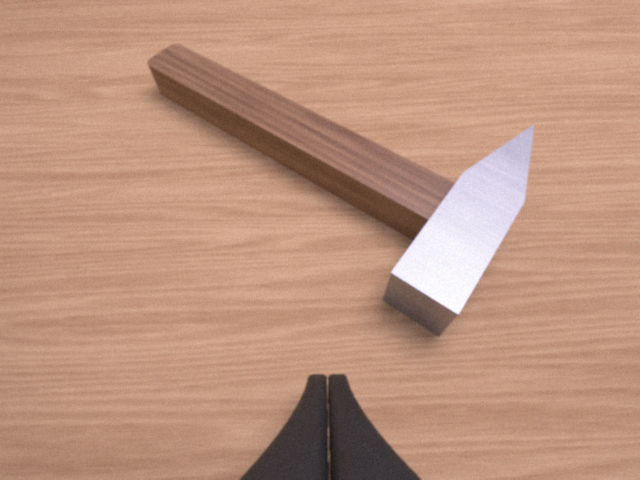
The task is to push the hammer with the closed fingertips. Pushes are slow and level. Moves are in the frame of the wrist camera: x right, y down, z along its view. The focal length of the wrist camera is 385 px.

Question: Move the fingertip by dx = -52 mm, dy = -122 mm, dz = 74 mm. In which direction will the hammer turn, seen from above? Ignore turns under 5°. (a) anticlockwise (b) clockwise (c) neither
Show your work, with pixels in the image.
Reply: The push goes from (327, 379) to (224, 91).
In the image, it goes mostly up.
The center of mass is at (442, 219).
The push's line passes left of the center of mass.
Pushing up, left of the center of mass, turns it clockwise.
Answer: b
